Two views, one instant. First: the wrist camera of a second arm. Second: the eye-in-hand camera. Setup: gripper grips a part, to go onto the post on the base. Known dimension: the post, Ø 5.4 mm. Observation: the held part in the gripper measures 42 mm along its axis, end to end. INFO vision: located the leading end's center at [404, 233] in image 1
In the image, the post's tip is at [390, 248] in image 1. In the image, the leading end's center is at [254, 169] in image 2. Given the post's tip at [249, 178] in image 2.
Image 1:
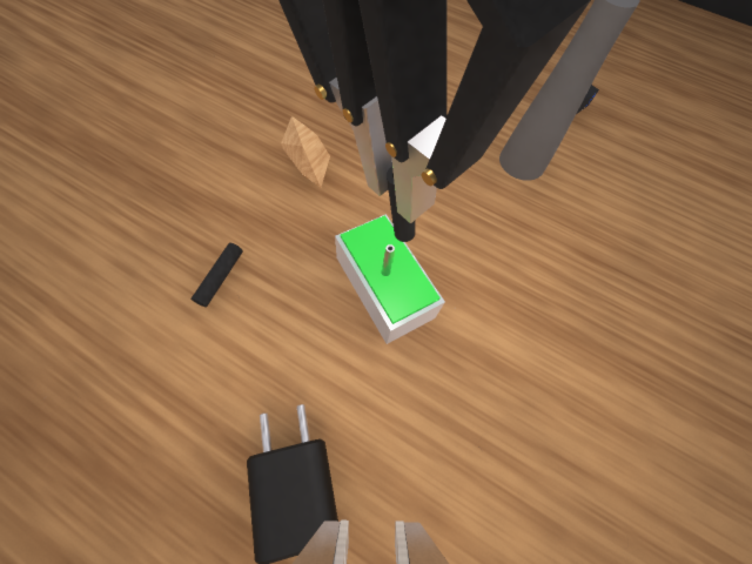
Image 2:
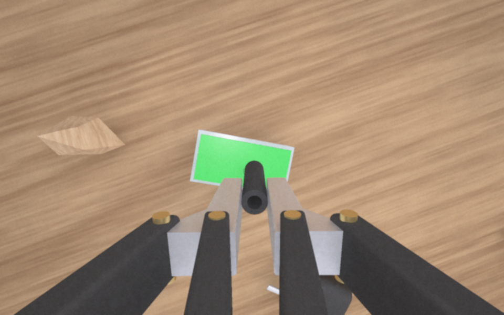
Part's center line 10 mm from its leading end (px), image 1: [403, 221]
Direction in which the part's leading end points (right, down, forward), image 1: [0.12, 0.40, 0.91]
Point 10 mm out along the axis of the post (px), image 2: [251, 181]
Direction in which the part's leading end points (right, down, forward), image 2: [0.00, -0.25, 0.97]
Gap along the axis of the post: 10 mm
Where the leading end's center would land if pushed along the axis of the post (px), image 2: [252, 166]
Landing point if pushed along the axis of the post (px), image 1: [402, 243]

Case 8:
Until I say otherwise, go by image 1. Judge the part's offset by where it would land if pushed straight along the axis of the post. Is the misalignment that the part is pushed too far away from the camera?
Yes

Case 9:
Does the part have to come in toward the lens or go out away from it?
in

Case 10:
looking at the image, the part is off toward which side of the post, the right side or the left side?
the right side

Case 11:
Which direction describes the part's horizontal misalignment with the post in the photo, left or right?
Right

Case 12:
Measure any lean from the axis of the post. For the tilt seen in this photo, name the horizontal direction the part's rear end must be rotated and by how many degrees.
Right, 10°

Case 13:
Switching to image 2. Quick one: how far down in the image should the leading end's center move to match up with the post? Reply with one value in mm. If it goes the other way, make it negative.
7

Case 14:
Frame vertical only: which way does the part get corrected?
Toward the bottom

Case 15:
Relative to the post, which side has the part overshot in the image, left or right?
Right

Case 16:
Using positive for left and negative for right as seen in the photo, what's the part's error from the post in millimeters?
-2 mm
